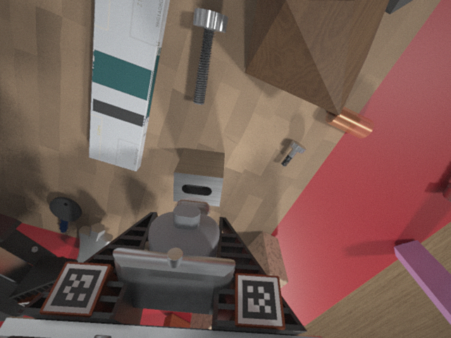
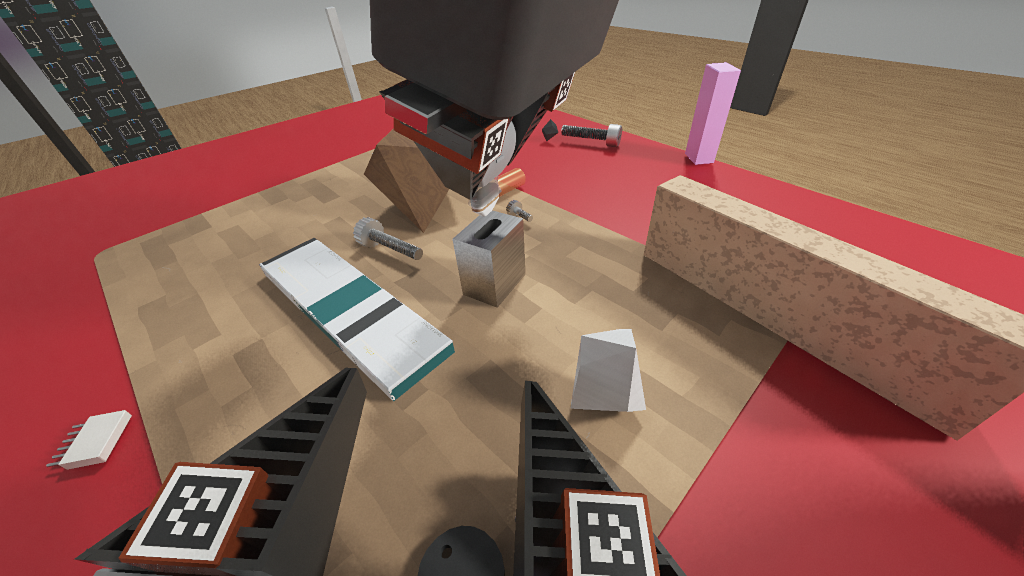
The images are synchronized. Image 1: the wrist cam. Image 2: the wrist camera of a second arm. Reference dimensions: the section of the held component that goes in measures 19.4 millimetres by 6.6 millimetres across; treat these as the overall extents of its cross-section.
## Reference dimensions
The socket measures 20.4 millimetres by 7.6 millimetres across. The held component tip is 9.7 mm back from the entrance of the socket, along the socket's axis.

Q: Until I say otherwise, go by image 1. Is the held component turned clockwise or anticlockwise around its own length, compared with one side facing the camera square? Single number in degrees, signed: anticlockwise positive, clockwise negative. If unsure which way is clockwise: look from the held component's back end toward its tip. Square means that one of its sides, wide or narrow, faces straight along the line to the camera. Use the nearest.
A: 7
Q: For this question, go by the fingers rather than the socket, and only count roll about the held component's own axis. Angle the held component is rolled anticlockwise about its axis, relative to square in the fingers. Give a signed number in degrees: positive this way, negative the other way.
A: -3
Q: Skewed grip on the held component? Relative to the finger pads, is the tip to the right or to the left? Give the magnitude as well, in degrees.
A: 0°
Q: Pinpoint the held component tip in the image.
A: (195,199)
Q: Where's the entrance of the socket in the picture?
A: (196,190)
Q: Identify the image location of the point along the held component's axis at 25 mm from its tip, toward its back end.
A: (188,228)
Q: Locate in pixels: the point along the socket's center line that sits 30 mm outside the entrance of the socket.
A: (189,221)
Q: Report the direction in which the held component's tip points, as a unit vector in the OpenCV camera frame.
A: [0.02, -0.49, 0.87]
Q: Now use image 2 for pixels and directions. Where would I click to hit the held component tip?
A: (486,212)
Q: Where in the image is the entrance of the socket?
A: (488,228)
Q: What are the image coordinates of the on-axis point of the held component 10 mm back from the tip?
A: (484,195)
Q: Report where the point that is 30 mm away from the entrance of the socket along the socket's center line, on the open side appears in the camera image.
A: (482,175)
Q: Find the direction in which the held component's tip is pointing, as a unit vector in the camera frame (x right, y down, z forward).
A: [0.06, 0.74, 0.67]
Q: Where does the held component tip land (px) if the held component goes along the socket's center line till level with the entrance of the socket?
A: (488,228)
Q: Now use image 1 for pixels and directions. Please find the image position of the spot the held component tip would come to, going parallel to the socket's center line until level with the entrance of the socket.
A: (197,190)
